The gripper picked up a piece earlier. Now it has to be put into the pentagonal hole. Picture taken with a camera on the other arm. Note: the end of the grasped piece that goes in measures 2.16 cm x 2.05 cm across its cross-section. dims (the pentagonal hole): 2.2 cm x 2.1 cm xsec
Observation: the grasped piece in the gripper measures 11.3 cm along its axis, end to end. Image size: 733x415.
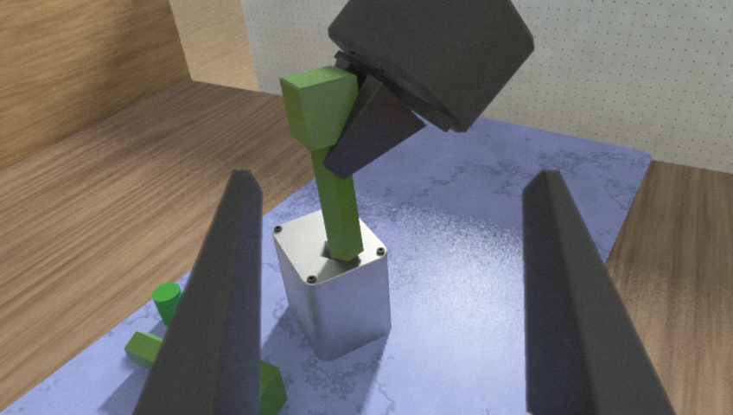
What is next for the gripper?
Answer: Swing the piece's back end 2.3° to the right and 6.5° nearer to the camera, pivoting on its leading end. Move the piece 5.8 mm to the left and 6.9 mm further from the camera. Then guide it straight in.
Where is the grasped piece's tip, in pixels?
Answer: [346, 251]
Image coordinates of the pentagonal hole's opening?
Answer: [337, 249]
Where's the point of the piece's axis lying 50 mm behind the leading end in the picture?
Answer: [334, 181]
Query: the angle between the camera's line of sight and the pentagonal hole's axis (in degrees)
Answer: 50.0°
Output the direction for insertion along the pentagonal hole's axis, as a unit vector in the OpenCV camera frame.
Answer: [0.07, 0.81, 0.58]
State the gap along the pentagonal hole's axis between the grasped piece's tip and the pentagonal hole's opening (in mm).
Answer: 3.1 mm
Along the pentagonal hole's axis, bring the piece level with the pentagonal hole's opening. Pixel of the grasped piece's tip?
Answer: [347, 254]
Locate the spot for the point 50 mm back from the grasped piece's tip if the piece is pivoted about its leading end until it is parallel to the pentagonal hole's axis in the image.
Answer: [338, 186]
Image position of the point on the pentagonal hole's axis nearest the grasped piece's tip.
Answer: [336, 245]
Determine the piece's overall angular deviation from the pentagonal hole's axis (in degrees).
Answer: 6.9°
